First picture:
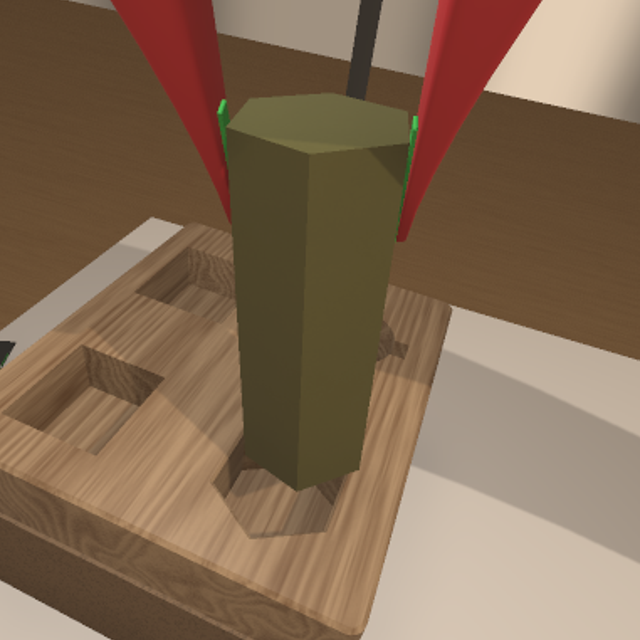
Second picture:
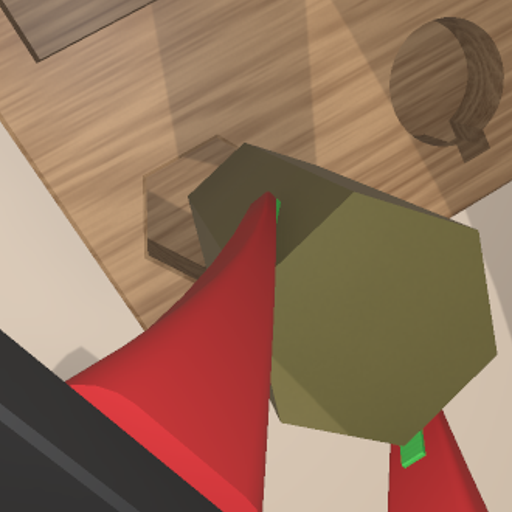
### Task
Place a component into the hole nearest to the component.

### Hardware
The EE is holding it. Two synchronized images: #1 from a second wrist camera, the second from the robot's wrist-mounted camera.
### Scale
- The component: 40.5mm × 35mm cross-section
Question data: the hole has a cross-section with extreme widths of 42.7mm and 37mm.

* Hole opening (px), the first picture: [281, 475]
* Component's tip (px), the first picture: [306, 435]
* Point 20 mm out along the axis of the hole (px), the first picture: [287, 436]
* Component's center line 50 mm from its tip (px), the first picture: [312, 312]
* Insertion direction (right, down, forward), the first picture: [-0.13, 0.79, 0.60]
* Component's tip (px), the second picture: [262, 217]
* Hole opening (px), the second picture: [216, 216]
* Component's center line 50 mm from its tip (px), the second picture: [304, 255]
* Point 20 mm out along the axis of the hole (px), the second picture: [230, 234]
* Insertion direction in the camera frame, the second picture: [-0.33, -0.30, 0.90]
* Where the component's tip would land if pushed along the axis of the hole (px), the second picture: [253, 208]
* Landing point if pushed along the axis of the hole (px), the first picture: [302, 455]
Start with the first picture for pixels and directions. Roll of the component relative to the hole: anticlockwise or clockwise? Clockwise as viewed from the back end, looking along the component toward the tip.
Anticlockwise
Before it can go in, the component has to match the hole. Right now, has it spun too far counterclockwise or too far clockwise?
counterclockwise
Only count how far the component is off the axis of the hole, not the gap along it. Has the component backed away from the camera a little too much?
Yes
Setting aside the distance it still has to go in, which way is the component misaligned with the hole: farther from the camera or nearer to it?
Farther
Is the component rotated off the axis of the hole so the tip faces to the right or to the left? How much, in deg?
Right, 5°
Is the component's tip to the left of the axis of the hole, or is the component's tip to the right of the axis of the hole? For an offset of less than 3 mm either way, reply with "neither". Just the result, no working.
Right
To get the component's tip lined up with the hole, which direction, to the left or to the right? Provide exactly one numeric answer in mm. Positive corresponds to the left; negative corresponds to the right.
5.7
